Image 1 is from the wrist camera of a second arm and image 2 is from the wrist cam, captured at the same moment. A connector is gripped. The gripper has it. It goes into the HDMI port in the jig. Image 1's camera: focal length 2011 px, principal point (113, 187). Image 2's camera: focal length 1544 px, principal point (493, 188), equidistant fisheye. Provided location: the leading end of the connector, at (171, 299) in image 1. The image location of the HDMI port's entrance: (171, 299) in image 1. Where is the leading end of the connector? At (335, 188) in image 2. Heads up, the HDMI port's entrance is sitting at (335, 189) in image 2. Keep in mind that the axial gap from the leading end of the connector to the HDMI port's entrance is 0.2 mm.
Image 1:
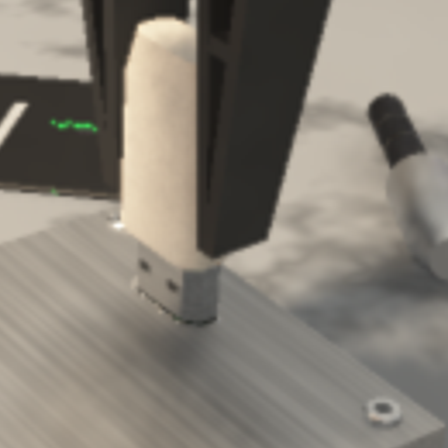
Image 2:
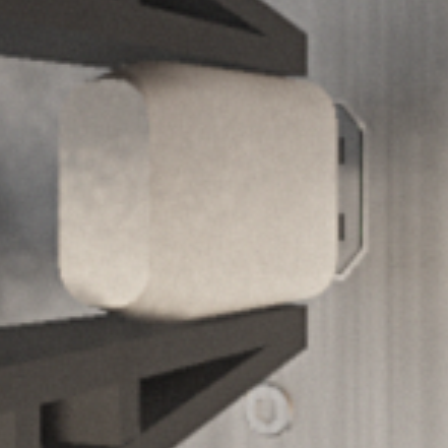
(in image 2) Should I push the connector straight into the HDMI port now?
Yes. It's lined up and straight, so push it straight in.
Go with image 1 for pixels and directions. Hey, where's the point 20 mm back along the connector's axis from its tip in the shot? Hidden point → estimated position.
(177, 167)
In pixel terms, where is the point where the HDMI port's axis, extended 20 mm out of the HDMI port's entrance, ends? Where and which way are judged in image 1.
(178, 168)
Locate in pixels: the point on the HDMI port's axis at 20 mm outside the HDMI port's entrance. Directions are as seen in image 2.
(230, 189)
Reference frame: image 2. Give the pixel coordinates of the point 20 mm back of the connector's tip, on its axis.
(230, 190)
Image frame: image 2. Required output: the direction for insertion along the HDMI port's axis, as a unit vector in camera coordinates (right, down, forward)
[0.28, 0.00, 0.96]
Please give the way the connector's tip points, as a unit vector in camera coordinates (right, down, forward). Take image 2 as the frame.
[0.28, -0.01, 0.96]
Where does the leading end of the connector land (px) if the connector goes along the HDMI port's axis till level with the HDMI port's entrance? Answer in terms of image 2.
(336, 188)
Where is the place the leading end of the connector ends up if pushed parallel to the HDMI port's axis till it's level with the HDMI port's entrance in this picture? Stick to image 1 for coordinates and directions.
(171, 300)
